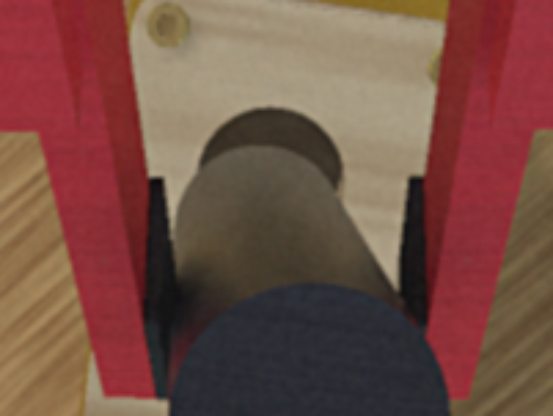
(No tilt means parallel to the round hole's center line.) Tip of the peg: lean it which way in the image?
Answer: Right

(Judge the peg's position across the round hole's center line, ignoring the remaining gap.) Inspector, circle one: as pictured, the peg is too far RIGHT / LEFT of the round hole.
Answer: Left

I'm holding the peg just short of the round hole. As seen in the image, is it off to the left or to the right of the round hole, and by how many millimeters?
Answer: To the left, 0.9 mm

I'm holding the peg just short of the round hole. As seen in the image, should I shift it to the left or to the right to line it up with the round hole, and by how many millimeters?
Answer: To the right, 0.9 mm
